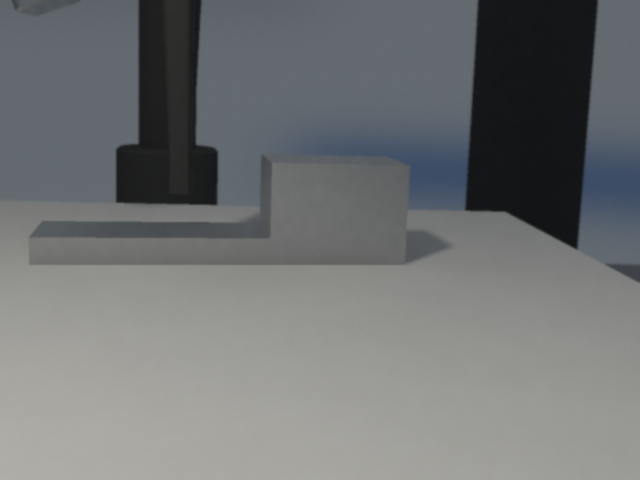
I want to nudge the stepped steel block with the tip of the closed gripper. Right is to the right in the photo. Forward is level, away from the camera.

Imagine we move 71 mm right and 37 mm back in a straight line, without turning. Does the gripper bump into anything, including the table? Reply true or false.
true
